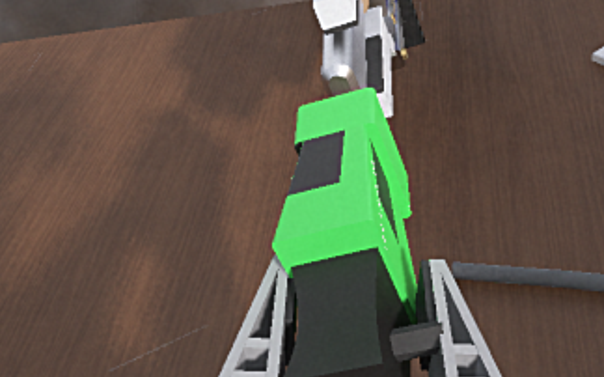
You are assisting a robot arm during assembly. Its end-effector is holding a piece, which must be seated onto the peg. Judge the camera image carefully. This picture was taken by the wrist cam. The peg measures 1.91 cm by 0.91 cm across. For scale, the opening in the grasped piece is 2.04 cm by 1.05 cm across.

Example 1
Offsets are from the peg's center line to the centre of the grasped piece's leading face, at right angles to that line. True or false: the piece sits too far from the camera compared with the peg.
False
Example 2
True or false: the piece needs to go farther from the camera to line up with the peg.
True
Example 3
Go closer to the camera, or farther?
Farther.
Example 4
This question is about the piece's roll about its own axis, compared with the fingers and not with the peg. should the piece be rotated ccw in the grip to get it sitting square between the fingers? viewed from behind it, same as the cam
no
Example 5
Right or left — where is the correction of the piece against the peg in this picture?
Left
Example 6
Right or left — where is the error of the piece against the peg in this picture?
Right
